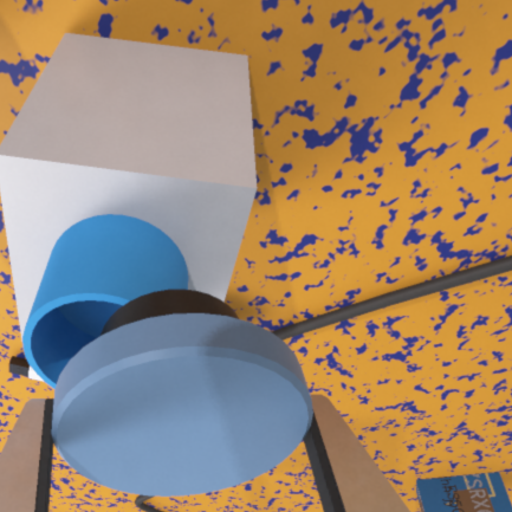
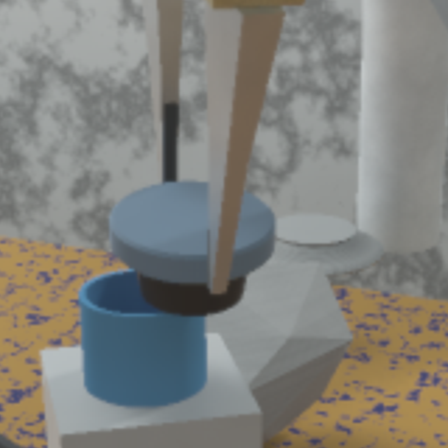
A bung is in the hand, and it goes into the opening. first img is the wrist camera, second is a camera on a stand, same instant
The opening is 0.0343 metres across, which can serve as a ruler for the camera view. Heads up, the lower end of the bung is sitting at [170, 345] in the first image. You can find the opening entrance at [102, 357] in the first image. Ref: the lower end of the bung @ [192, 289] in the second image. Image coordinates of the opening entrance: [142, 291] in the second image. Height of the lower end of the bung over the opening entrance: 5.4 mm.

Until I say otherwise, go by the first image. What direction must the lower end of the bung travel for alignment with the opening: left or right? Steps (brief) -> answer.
Leading end at [170, 345], opening at [102, 357]
Gap along the axis ≈ 5.4 mm
Pushed straight in, it lands at [172, 327]
Its miss has a component of 64.8 px right
Scale that way ≈ 4.42 px/mm
Offset = 64.8 / 4.42 = 14.7 mm
So: Left
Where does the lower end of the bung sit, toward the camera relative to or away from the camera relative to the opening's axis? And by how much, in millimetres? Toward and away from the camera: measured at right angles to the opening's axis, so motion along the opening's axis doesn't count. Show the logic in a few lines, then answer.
The first image: leading end at [170, 345], opening at [102, 357]
The second image: leading end at [192, 289], opening at [142, 291]
Let g be the gap along the axis, d the offset away from the first image's camera, and s the offset to the right in the first image
s ≈ 14.7 mm
In the first image it looks -5.3 mm out along the axis: 0.74 g + 0.67 d - 0.06 s = -5.3
In the second image it looks 14.4 mm across the axis (right is positive): -0.99 d + 0.12 s = 14.4
Solving: g = 5.6 mm, d = -12.8 mm
So: Toward, 12.8 mm
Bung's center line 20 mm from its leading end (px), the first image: [179, 423]
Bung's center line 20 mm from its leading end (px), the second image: [193, 227]
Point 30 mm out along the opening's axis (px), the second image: [138, 194]
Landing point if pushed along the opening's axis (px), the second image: [192, 306]
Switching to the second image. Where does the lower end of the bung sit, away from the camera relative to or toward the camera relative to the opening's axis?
Toward
